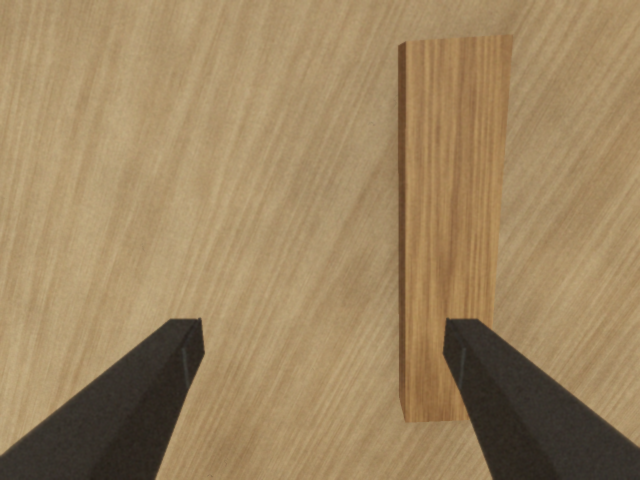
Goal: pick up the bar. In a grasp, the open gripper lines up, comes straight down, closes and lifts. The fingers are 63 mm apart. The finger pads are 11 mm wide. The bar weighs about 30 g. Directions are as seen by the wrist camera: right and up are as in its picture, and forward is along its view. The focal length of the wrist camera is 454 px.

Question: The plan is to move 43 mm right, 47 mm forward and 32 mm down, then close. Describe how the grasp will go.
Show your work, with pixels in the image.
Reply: Open fingertips: (354, 397) and (527, 397)
Their height above the table: 8 mm
Way in: clear.
The fingers overlap it by 6 mm from their tips.
Width at the pads: 28 mm
Once gripped, the pads press on it head-on.
Weight: about 30 g
Center of mass: (445, 248), 58 mm horizontally from the middle of where it's gripped
The pads can hold that.
Answer: It's held firmly, and lifts cleanly.

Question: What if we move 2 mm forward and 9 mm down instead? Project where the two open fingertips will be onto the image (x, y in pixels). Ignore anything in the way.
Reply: (205, 368) and (441, 368)

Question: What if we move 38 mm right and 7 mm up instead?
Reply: (349, 310) and (590, 310)

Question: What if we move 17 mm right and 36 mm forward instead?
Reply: (281, 313) and (465, 313)
